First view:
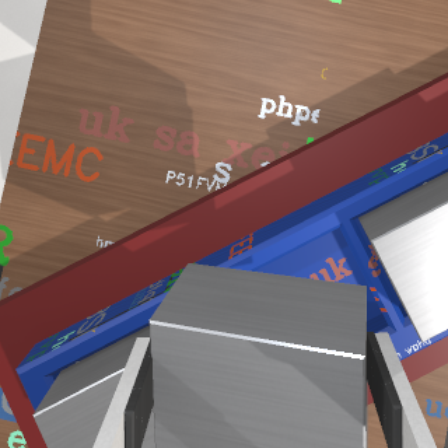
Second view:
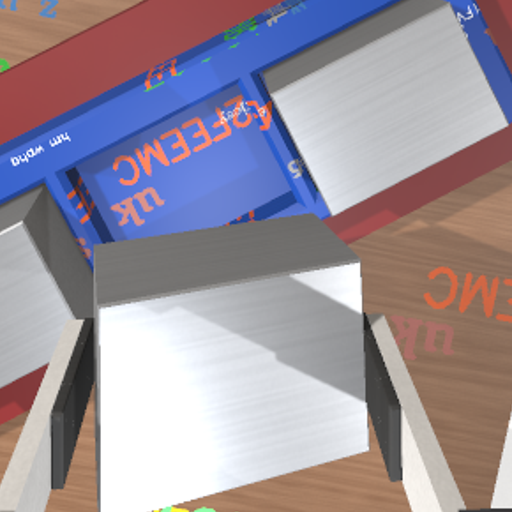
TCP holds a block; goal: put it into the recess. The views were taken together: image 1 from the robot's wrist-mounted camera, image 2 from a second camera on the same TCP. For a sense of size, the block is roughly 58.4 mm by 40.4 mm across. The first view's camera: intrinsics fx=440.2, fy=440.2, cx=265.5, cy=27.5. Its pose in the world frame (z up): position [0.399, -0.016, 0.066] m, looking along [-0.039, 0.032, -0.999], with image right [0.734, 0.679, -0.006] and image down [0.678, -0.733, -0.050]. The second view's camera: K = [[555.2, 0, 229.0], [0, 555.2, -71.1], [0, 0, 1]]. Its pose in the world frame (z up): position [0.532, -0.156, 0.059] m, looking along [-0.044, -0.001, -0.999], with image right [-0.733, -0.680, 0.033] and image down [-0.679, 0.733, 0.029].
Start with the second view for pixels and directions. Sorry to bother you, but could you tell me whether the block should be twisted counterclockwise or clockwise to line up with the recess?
Counterclockwise
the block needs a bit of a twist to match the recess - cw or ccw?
ccw
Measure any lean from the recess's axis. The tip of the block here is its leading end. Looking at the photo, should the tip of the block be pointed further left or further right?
It should be pointed further right.
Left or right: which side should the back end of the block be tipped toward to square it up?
Left
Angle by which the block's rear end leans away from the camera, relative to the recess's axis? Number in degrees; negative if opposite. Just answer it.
-8
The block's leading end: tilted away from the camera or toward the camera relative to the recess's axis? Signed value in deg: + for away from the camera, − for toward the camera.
8
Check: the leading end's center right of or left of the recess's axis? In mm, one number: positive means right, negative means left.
9.8
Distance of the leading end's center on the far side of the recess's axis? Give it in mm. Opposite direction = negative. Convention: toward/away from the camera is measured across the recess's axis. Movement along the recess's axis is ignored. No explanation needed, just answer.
13.5
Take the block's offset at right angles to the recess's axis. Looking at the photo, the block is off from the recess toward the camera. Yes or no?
No
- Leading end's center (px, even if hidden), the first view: (275, 332)
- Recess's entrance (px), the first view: (296, 314)
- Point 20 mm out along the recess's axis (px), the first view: (300, 348)
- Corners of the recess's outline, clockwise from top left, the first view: (203, 299), (340, 229), (390, 329), (252, 400)
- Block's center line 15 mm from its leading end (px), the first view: (263, 370)
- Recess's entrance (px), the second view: (181, 190)
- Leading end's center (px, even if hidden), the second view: (210, 309)
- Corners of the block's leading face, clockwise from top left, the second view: (95, 245), (310, 214), (316, 367), (96, 417)
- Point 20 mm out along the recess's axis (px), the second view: (178, 225)
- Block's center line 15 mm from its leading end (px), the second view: (225, 345)
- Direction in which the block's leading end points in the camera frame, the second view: [-0.26, 0.10, 0.96]
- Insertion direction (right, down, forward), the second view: [-0.03, -0.03, 1.00]
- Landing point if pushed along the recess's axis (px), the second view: (210, 233)
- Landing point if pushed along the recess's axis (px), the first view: (273, 278)
